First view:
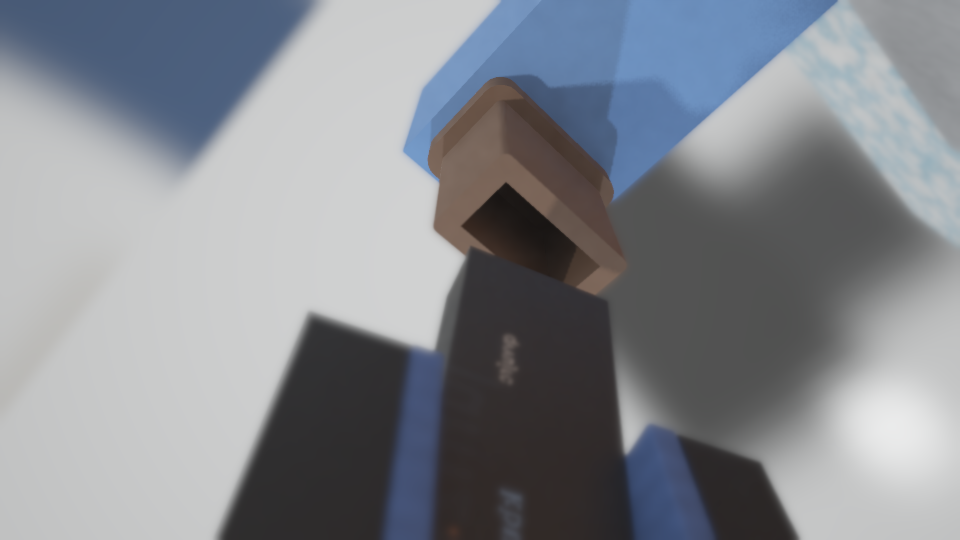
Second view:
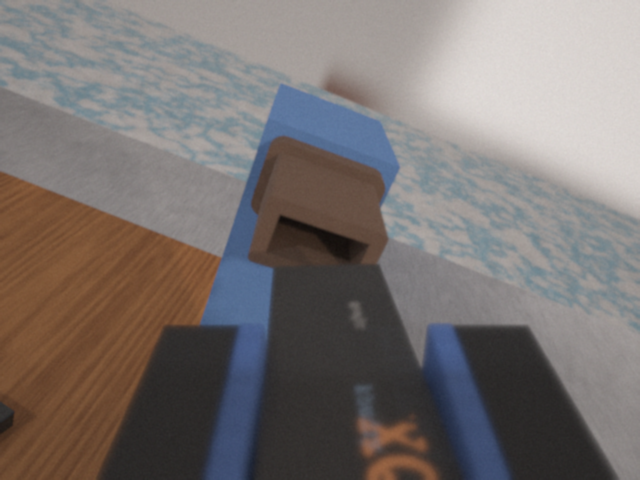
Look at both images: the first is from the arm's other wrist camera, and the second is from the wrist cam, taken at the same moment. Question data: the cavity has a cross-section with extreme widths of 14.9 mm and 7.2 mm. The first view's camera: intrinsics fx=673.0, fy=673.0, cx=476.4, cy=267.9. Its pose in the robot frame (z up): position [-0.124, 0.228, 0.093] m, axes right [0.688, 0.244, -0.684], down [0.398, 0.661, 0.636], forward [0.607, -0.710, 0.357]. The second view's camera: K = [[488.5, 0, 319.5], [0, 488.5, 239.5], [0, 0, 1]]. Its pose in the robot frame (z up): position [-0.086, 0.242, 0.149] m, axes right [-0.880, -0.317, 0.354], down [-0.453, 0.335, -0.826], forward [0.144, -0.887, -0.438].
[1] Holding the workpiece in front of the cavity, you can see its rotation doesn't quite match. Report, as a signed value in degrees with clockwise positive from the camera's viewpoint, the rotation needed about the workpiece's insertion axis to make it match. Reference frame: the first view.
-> +21 degrees

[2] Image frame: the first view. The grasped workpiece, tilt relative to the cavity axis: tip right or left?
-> Right

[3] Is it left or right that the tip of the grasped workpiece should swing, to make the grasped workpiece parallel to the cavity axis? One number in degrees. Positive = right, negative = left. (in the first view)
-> -6

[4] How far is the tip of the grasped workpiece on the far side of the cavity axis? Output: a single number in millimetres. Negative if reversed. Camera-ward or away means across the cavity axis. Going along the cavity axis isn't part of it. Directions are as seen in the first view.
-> 0

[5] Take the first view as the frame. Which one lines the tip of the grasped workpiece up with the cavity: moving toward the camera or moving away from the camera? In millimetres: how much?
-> 0 mm

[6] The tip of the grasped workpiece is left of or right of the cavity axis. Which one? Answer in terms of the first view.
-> Left

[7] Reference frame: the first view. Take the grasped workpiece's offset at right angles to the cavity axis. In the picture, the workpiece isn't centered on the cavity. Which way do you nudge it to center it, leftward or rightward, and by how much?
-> Rightward, 1 mm

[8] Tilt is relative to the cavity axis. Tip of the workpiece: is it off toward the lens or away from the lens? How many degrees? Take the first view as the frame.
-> Toward the lens, 4°

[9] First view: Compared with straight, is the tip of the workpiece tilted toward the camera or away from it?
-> The tip is tilted 4° toward the camera.
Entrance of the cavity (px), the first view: [531, 246]
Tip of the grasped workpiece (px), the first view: [526, 296]
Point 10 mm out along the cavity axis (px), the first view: [537, 292]
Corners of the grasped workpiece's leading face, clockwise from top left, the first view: [470, 243], [608, 298], [577, 344], [446, 294]
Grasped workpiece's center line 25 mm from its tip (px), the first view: [513, 518]
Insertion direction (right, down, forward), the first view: [0.01, -0.48, 0.87]
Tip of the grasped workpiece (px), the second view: [326, 285]
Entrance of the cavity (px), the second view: [317, 248]
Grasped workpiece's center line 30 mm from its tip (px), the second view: [350, 453]
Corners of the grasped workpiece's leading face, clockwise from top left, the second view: [273, 265], [378, 262], [376, 304], [275, 307]
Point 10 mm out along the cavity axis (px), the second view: [317, 283]
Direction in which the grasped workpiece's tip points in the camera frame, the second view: [-0.05, -0.37, 0.93]
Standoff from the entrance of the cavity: 11 mm
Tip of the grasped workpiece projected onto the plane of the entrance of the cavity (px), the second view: [325, 246]
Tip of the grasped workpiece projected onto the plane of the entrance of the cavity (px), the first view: [520, 244]

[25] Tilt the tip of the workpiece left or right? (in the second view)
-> Right

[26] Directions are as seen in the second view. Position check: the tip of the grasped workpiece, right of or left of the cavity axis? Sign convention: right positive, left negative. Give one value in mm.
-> 1

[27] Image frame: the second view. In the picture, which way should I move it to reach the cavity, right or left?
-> left
